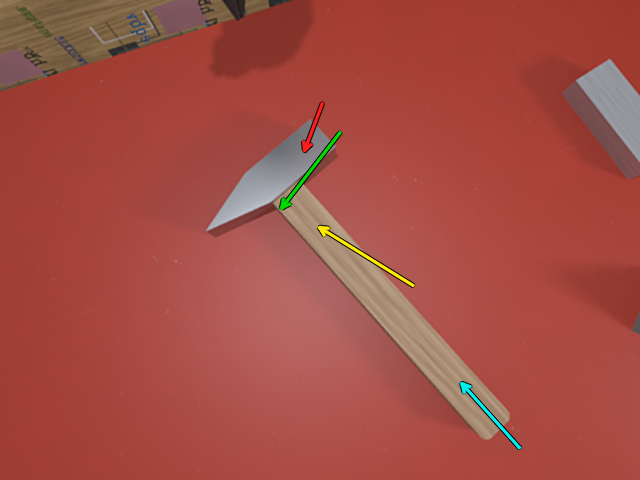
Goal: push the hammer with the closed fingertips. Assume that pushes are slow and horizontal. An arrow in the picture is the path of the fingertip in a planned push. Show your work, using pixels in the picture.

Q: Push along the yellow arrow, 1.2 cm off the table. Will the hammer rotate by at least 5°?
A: Center of mass: (291, 191)
Path: (413, 285) to (319, 227)
Looking along the push, its line passes 1.2 cm left of the center of mass.
Pushing on the left turns it clockwise.
Answer: Yes
